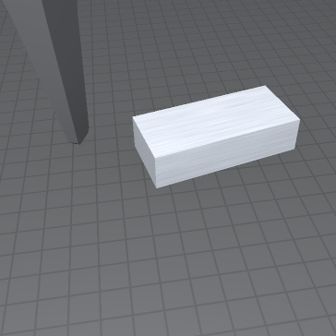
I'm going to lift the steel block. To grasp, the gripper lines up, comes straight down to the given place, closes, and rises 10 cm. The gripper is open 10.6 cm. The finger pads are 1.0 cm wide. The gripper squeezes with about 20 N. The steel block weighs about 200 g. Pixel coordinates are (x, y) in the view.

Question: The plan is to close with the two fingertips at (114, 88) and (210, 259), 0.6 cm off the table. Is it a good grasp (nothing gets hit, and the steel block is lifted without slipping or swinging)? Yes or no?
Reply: Yes
